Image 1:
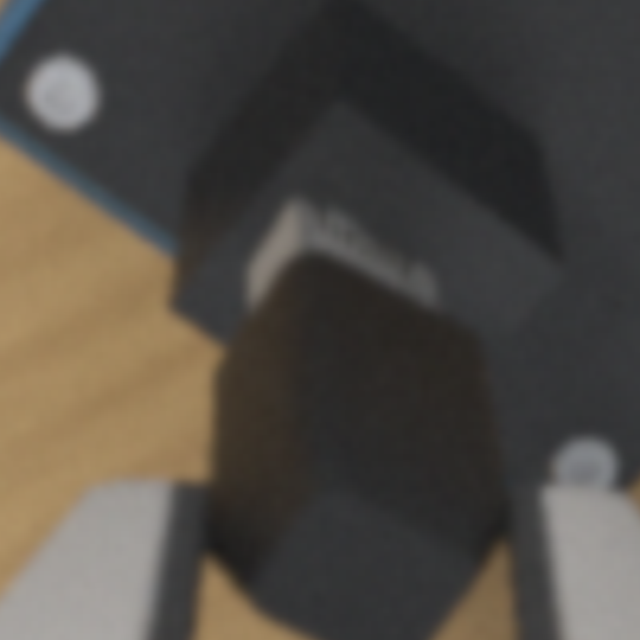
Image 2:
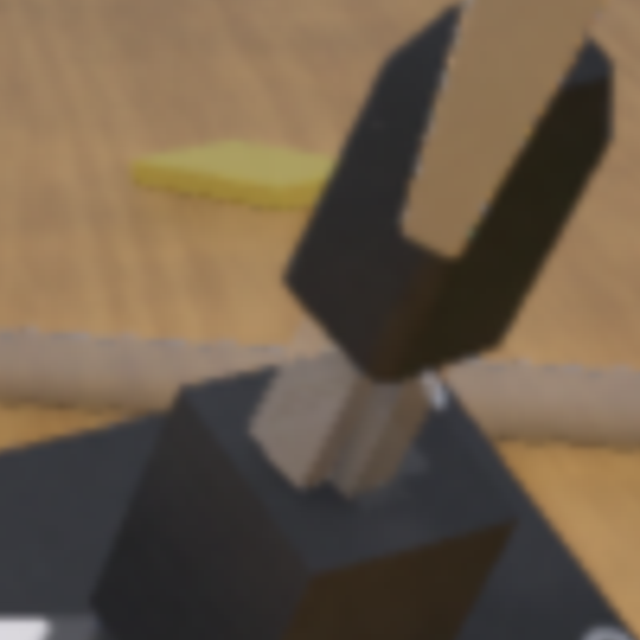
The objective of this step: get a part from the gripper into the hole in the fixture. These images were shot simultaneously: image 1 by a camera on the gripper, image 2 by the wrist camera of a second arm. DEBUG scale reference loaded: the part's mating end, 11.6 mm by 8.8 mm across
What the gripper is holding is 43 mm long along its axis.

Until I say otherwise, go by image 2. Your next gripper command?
Turn the part 6.7° clockwise, as seen from its rear end. Move the part 0.22 cm right and 0.19 cm away from the camera. Then push it straight in.
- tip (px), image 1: (340, 269)
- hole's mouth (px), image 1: (366, 290)
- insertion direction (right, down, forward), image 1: [-0.02, -0.51, 0.86]
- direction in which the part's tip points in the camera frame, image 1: [-0.05, -0.53, 0.85]
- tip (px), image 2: (325, 444)
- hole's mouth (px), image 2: (351, 452)
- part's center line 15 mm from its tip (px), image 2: (391, 313)
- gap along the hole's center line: 0.12 cm
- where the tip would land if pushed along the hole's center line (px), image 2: (320, 454)
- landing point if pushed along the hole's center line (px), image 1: (340, 263)
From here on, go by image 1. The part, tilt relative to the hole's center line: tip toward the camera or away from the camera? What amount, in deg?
1.4° toward
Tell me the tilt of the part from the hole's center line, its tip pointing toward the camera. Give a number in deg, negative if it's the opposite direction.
1.4
